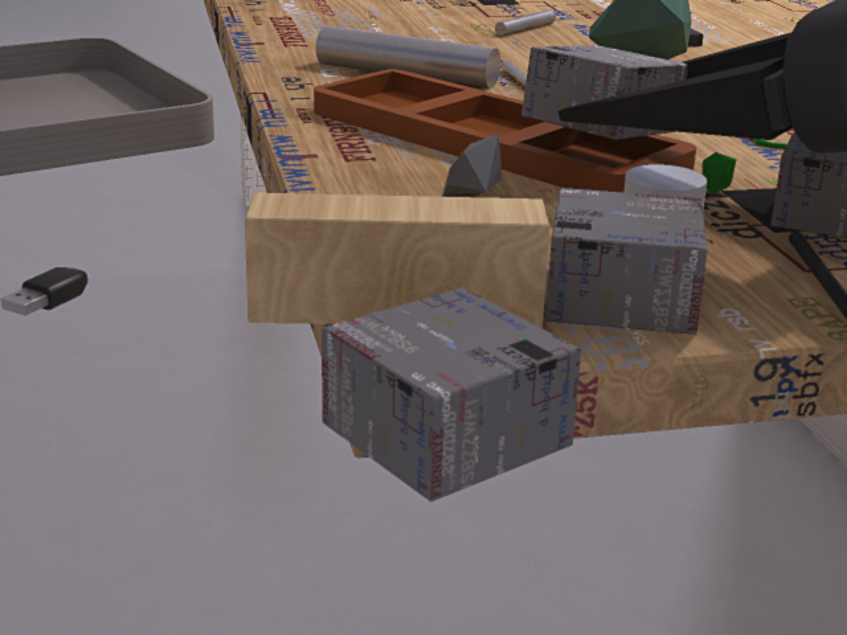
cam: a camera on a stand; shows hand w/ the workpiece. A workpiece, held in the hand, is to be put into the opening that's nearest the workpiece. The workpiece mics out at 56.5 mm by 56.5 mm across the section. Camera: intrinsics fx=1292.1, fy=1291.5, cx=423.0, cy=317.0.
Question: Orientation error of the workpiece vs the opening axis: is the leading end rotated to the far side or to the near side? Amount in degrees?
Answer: Near side, 7°

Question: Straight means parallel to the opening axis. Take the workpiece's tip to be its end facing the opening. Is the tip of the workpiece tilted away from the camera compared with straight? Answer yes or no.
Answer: no

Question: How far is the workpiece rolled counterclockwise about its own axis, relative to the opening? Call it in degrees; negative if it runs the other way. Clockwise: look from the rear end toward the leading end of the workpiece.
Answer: 0

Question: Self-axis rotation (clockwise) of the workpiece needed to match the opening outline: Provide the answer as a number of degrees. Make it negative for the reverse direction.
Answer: 0

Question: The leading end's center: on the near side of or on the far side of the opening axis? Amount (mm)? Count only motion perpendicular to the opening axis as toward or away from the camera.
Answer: Hard to tell from this view: probably between 3 mm to the near side and 7 mm to the far side. A closer look or another angle would help.

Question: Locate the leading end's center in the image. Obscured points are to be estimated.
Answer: (599, 124)

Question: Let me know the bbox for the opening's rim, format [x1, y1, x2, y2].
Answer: [518, 120, 677, 168]

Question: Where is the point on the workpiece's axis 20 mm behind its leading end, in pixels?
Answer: (605, 84)

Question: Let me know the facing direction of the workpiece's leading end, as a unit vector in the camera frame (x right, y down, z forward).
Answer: [-0.11, 0.94, 0.32]

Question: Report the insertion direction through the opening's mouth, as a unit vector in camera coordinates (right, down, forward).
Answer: [-0.03, 0.91, 0.42]

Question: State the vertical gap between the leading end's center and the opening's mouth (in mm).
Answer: 10 mm

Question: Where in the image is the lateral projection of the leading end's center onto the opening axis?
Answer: (600, 124)

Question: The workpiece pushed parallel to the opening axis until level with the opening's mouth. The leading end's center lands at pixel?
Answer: (598, 142)
